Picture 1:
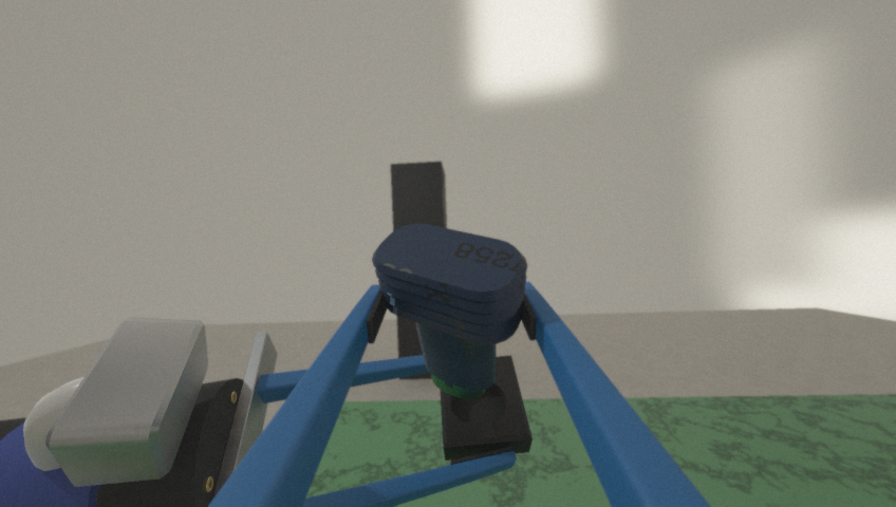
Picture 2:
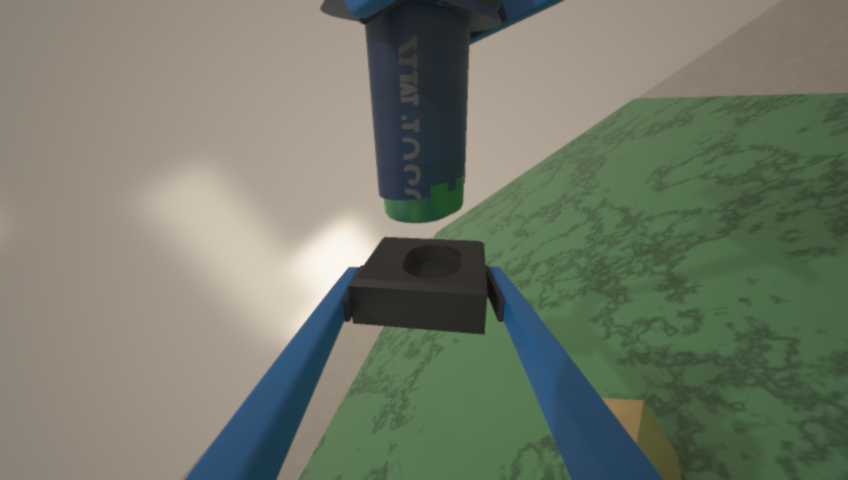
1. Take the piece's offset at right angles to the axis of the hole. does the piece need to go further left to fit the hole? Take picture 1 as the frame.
no

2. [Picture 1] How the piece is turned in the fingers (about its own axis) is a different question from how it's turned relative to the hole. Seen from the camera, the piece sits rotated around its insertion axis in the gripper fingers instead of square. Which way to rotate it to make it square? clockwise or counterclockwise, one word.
counterclockwise

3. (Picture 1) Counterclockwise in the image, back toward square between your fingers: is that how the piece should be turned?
Yes

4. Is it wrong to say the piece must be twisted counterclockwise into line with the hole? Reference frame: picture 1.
No

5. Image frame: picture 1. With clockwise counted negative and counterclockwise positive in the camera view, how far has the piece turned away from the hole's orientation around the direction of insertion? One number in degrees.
-30.3°

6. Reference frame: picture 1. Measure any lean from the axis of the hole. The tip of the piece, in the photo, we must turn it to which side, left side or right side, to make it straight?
left

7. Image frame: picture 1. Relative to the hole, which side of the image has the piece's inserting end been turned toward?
Right

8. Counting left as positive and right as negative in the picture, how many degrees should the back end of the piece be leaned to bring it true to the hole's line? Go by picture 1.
-2.0°
